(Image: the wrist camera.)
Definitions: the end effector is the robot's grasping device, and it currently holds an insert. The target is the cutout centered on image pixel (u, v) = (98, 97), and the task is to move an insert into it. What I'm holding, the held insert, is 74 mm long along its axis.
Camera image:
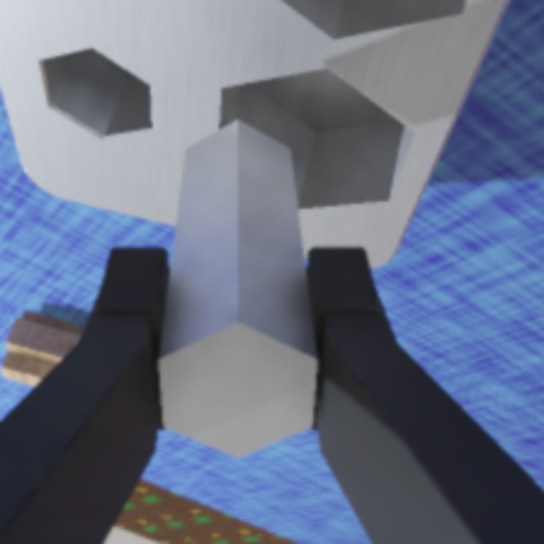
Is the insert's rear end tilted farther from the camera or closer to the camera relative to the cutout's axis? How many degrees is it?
Closer, 30°

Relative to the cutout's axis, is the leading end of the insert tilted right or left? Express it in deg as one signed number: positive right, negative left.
-4

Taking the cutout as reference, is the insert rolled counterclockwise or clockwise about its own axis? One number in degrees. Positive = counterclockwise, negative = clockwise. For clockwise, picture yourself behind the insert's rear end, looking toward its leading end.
7

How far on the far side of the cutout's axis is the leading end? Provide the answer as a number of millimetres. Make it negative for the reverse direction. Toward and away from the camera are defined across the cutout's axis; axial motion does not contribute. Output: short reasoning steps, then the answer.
Leading end at [238, 176], cutout at [98, 97]
Gap along the axis ≈ 19.0 mm
Pushed straight in, it lands at [257, 112]
Its miss has a component of 46.4 px closer to the camera
Scale that way ≈ 2.78 px/mm
Offset = 46.4 / 2.78 = 16.7 mm
Answer: -16.7
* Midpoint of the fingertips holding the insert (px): [238, 308]
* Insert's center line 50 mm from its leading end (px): [238, 303]
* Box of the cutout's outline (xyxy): [42, 51, 151, 137]
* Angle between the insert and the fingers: 0°
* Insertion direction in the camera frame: [0.24, -0.87, 0.44]
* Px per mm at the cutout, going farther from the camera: 2.7
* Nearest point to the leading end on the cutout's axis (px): [72, 157]
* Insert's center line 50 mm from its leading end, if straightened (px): [176, 377]
